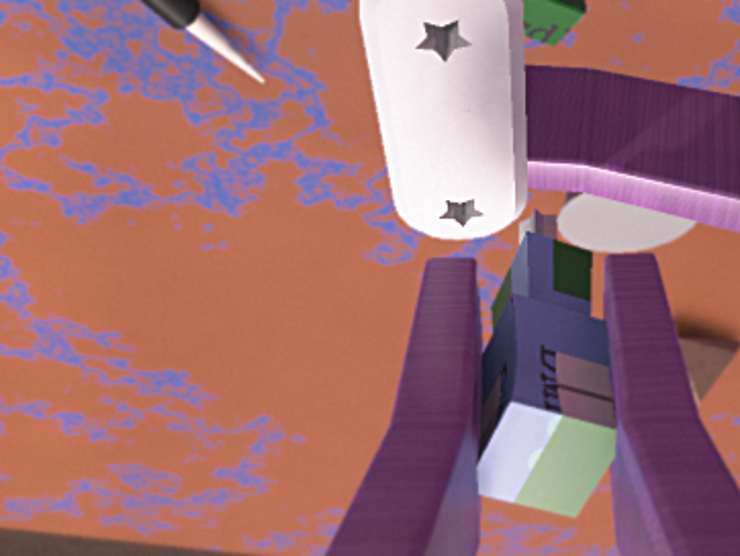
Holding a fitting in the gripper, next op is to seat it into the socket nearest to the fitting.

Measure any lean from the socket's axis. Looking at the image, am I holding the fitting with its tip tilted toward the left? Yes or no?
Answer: No

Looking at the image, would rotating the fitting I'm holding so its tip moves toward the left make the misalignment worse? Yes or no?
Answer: No

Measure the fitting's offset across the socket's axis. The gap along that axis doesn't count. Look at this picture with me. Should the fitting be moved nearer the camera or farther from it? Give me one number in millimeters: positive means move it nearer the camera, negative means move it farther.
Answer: +2.2 mm

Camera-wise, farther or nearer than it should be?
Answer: Farther

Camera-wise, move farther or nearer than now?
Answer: Nearer

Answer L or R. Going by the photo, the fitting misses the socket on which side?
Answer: R

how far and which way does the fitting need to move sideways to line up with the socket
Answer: 11.3 mm left

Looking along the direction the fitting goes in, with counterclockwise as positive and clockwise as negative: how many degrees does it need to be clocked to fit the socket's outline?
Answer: 22.5°

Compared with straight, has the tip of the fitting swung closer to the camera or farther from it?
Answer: farther
